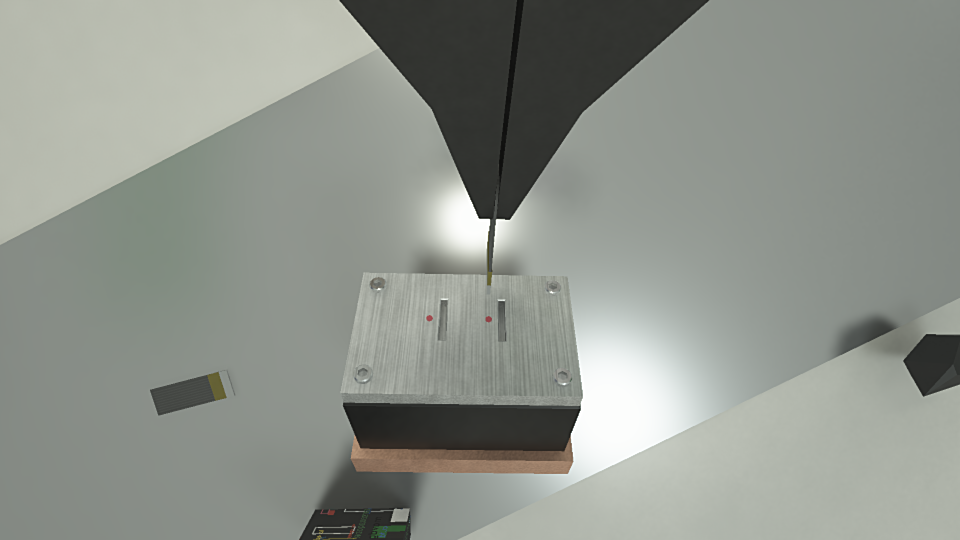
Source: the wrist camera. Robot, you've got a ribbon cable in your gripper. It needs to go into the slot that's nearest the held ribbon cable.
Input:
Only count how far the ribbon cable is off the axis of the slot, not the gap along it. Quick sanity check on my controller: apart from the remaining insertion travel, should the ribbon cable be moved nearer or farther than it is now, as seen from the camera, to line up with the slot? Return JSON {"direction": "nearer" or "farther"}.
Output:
{"direction": "nearer"}
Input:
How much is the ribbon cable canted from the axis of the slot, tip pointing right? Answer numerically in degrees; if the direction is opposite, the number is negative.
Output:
-1
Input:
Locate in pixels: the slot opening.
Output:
(502, 319)
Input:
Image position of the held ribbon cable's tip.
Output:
(488, 273)
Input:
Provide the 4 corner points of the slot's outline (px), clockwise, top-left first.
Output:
(498, 300), (504, 300), (506, 340), (499, 340)
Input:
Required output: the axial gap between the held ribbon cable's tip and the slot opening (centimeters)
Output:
2.1 cm
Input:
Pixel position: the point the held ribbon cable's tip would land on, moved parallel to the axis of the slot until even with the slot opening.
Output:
(485, 316)
